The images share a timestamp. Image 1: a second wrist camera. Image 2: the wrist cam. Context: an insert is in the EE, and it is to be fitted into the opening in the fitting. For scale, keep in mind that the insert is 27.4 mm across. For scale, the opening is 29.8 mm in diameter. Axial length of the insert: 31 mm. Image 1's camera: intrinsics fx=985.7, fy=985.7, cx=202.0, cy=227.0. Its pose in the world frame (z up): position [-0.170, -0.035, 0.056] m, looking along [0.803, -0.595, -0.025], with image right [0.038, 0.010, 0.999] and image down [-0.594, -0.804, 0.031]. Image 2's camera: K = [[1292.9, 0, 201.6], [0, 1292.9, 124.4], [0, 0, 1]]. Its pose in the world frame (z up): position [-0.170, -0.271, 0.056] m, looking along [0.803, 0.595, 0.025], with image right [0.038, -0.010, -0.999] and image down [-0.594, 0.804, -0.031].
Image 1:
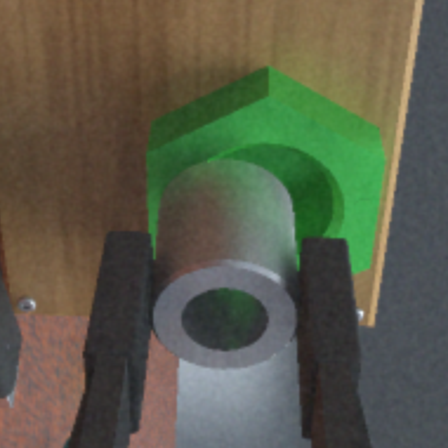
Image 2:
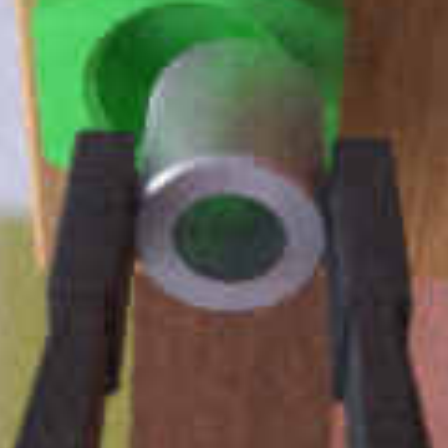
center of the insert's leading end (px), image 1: (225, 214)
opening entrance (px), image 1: (262, 212)
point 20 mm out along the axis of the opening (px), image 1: (263, 273)
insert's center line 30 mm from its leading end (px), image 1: (224, 317)
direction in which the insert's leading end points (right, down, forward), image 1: [0.02, -0.63, 0.78]
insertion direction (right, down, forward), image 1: [0.04, -0.59, 0.80]
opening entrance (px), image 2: (188, 94)
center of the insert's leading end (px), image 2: (236, 114)
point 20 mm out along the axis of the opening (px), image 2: (182, 173)
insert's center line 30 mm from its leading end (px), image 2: (229, 235)
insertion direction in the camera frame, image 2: [0.04, -0.59, 0.80]
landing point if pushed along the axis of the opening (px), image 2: (237, 103)
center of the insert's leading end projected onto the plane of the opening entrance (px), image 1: (225, 205)

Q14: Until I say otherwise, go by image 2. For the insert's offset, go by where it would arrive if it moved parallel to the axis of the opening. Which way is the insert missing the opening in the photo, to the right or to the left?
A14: It's missing it to the right.

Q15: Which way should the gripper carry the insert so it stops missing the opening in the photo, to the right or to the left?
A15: It should carry it to the left.

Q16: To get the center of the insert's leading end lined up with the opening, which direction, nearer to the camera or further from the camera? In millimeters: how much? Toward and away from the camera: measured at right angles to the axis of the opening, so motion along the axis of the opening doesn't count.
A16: nearer, 1 mm

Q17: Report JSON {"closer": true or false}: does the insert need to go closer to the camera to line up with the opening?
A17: {"closer": true}

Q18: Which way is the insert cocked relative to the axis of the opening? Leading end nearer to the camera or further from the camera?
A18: further
